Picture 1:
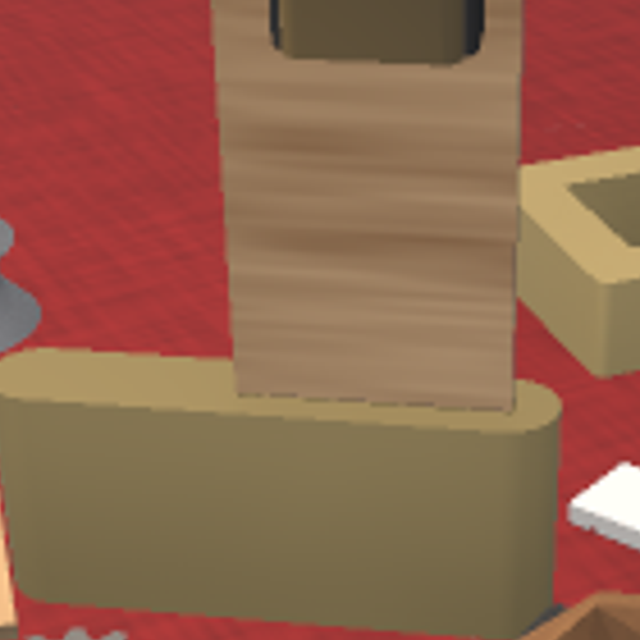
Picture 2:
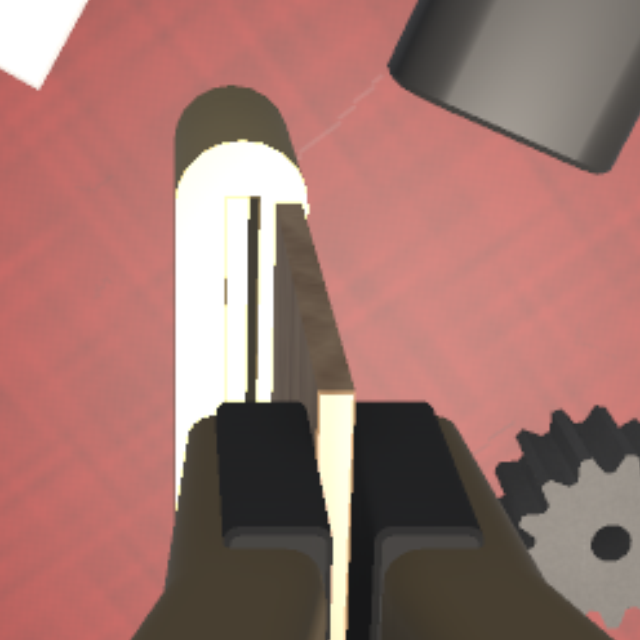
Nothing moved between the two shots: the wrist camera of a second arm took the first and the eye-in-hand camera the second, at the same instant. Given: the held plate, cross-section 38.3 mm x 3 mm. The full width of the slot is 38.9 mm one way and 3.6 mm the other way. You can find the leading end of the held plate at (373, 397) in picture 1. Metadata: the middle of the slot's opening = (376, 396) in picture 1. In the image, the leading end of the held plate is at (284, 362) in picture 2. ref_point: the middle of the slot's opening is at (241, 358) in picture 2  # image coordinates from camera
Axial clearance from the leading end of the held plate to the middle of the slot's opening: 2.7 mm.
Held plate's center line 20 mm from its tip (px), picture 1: (371, 263)
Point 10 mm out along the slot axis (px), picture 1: (375, 332)
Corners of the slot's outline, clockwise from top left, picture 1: (243, 381), (515, 399), (512, 412), (238, 393)
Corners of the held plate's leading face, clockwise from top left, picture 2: (275, 201), (301, 201), (293, 513), (269, 513)
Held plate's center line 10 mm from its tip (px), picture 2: (290, 392)
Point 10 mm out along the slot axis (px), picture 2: (244, 387)
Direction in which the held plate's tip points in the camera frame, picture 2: [0.00, -0.34, 0.94]
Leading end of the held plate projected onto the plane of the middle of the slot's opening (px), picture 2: (283, 355)
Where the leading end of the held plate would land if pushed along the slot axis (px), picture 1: (374, 414)
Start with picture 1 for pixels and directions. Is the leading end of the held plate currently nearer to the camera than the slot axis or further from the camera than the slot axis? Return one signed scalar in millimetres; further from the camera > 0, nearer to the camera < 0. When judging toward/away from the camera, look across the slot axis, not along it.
-5.0
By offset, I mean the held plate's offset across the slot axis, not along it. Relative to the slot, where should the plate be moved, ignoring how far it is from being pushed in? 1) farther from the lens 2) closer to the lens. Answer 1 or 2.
1
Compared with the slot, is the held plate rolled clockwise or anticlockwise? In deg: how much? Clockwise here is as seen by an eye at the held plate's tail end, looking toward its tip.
0 deg
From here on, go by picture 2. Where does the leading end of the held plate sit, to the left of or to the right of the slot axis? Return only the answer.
Right
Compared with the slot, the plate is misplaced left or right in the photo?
Right
